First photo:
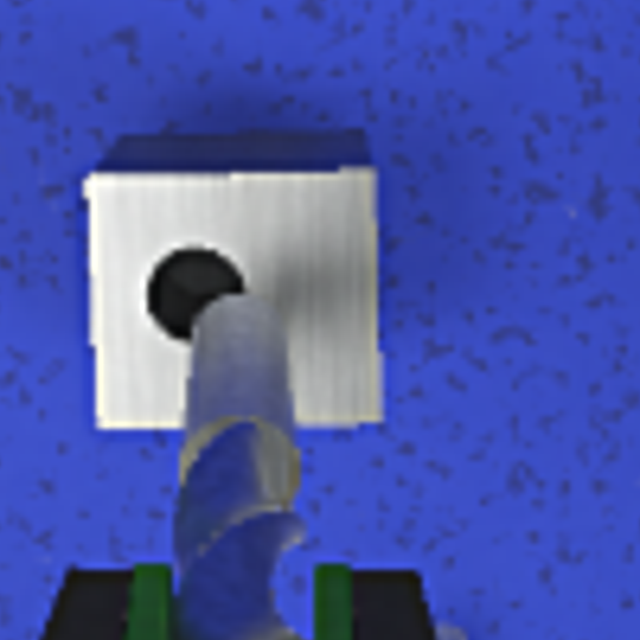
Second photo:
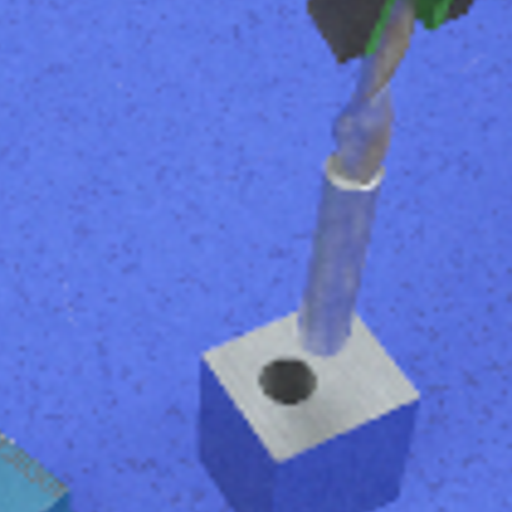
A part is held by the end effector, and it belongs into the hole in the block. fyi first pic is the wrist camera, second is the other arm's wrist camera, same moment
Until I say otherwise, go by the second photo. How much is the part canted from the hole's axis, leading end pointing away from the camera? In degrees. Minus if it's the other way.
-1
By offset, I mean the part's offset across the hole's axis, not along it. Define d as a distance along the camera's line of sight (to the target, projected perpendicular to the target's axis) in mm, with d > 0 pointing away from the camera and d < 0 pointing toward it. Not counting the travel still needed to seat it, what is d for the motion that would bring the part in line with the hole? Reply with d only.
-1
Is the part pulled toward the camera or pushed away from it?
pushed
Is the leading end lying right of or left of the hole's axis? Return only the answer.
Right
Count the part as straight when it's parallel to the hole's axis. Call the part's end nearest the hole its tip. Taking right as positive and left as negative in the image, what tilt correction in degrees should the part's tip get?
2°
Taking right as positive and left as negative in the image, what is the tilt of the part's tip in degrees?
-2°
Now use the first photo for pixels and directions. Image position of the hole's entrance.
[195, 295]
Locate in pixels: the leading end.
[239, 338]
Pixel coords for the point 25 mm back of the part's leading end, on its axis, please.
[239, 410]
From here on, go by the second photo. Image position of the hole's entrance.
[287, 380]
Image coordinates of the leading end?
[321, 339]
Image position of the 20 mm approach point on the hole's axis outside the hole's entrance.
[295, 309]
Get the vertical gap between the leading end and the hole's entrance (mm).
11
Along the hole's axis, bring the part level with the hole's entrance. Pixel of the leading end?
[316, 377]
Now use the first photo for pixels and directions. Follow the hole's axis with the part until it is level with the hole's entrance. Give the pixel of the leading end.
[242, 312]
